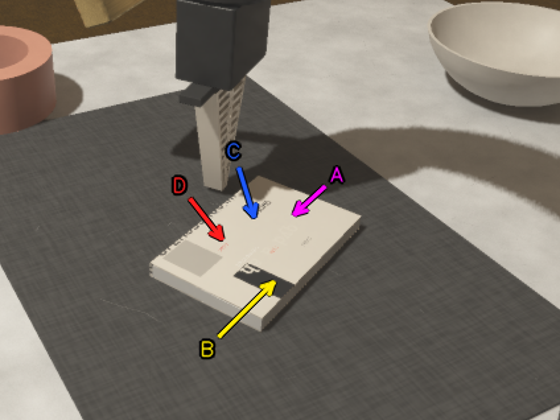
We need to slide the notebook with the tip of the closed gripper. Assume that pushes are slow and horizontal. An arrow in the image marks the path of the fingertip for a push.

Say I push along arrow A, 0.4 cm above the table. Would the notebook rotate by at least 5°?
No.
